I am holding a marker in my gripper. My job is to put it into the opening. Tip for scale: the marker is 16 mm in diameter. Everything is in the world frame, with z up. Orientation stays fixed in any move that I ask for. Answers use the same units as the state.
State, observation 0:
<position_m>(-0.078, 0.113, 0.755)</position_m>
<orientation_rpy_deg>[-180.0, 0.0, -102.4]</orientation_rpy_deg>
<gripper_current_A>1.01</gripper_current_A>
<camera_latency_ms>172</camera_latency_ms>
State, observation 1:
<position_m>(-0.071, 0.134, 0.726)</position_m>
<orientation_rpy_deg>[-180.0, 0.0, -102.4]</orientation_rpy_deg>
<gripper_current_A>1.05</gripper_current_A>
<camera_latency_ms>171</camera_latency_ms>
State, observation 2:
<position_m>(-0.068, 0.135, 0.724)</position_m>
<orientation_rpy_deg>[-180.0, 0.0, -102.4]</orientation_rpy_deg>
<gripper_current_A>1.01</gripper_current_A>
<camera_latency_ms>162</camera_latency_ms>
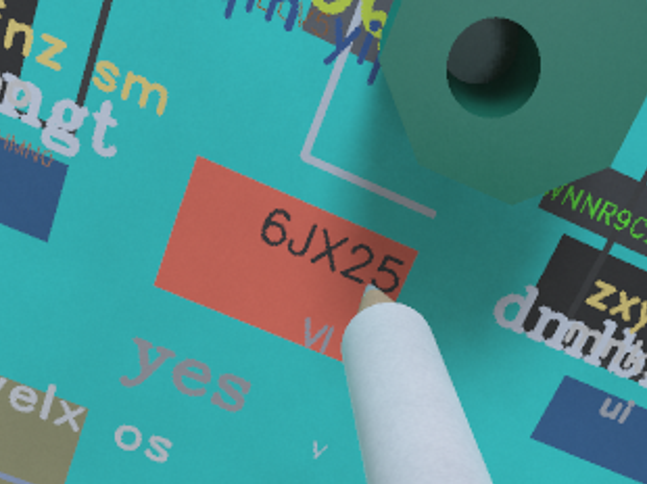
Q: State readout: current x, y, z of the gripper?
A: (-0.068, 0.135, 0.724)
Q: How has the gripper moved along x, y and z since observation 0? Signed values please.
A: (0.010, 0.022, -0.031)
